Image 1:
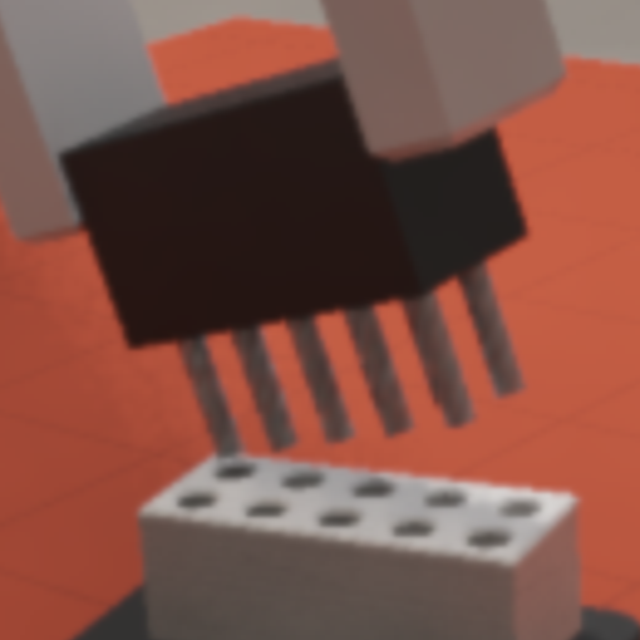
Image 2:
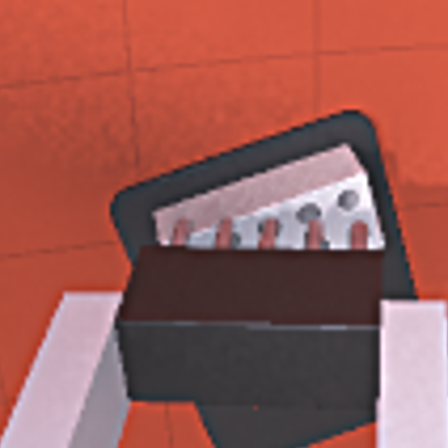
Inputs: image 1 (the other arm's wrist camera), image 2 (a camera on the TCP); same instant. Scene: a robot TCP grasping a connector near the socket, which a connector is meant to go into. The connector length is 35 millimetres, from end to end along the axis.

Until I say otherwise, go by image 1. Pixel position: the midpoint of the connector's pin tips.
(366, 424)

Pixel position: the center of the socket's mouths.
(355, 502)

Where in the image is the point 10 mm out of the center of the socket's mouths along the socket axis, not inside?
(350, 408)

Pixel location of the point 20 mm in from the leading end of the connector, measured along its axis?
(301, 234)

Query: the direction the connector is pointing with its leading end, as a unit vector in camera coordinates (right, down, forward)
[0.33, 0.89, 0.30]

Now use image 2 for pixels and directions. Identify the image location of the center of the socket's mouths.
(275, 246)

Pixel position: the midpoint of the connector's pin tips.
(272, 244)

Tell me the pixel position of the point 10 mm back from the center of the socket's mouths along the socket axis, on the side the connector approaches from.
(286, 272)

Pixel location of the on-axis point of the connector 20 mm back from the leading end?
(259, 310)

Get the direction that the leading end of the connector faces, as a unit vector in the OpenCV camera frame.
[0.02, -0.61, 0.79]

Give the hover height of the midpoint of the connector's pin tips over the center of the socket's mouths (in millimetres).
7

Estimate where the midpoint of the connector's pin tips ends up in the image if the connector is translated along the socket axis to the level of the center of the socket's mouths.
(265, 227)

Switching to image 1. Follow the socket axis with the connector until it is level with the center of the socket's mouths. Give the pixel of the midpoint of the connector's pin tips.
(369, 485)

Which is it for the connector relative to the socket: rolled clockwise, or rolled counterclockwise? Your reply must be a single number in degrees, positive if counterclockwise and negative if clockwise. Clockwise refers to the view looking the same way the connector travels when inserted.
-14

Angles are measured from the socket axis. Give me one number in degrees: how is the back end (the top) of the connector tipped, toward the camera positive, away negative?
-8°

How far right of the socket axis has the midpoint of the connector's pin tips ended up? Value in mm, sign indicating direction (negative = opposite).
1

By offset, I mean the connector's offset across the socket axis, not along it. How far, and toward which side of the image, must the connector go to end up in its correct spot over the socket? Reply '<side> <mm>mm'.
left 1mm

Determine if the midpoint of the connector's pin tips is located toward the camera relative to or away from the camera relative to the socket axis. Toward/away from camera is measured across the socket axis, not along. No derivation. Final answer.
Away

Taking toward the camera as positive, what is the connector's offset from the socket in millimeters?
-4 mm
